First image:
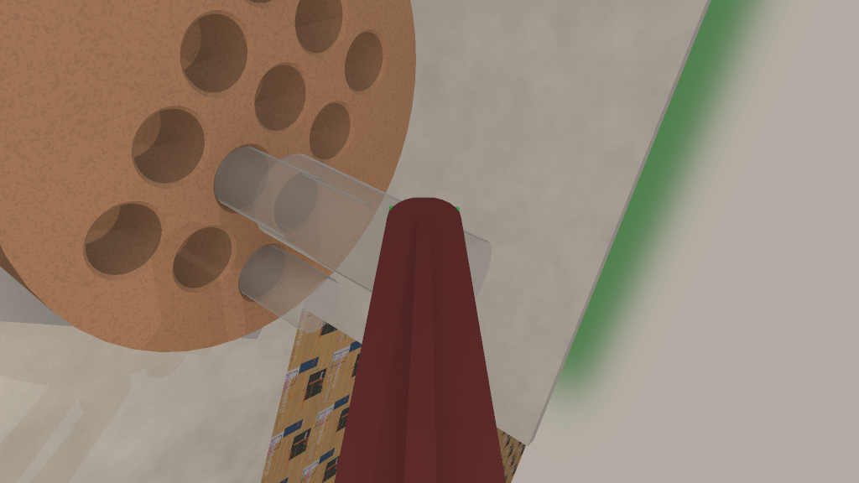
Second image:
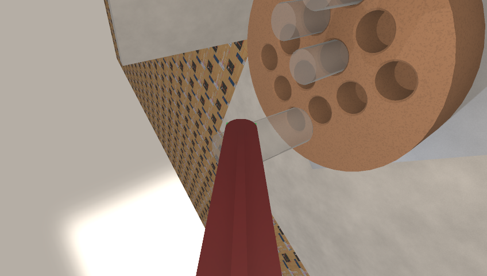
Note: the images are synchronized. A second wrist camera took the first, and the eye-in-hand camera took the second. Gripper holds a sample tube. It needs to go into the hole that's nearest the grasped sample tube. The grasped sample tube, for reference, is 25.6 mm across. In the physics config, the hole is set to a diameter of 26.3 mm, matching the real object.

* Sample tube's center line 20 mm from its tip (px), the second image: x=278, y=133
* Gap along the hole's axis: 54.7 mm
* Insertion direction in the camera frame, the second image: [0.81, -0.36, 0.46]
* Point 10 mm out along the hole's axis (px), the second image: x=341, y=102

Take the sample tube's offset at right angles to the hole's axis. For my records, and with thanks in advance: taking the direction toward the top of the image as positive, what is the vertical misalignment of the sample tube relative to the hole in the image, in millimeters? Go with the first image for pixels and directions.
+3.0 mm

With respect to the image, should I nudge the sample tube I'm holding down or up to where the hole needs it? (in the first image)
down
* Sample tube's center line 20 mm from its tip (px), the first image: x=336, y=220
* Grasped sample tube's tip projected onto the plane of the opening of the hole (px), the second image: x=347, y=102

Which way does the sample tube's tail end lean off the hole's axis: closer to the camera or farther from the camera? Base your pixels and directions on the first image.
Farther

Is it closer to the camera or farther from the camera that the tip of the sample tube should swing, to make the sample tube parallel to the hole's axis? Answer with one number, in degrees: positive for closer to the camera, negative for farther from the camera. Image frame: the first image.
-3
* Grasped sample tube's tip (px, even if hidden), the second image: x=299, y=124

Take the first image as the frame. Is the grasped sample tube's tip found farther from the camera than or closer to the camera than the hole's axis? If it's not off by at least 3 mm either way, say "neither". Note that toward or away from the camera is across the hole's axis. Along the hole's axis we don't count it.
neither

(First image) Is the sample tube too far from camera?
No
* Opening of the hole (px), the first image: x=173, y=148
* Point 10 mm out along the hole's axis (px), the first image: x=191, y=157
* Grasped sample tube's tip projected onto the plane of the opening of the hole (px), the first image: x=172, y=137
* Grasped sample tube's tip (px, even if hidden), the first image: x=285, y=193
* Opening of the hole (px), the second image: x=349, y=98
